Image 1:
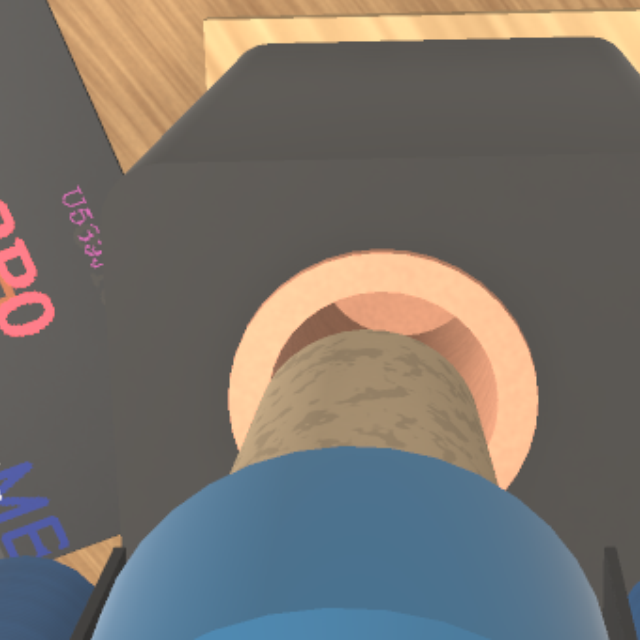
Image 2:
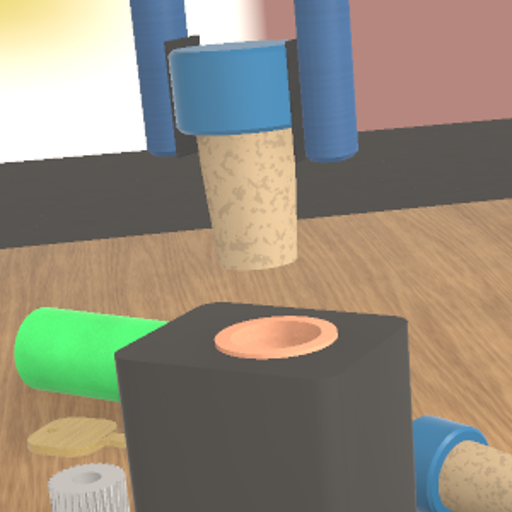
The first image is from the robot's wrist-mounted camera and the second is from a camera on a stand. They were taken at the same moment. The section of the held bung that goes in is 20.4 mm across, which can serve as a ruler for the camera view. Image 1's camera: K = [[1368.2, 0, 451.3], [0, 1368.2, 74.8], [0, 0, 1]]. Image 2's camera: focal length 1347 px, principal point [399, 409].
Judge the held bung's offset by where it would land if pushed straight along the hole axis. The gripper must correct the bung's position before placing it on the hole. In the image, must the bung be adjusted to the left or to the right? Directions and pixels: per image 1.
To the right
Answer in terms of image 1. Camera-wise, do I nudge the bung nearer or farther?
farther
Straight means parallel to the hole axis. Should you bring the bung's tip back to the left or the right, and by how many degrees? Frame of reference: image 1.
The right, 2°
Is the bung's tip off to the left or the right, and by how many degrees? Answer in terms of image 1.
The left, 2°
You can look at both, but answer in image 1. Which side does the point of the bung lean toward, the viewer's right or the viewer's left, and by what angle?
The viewer's left, 2°
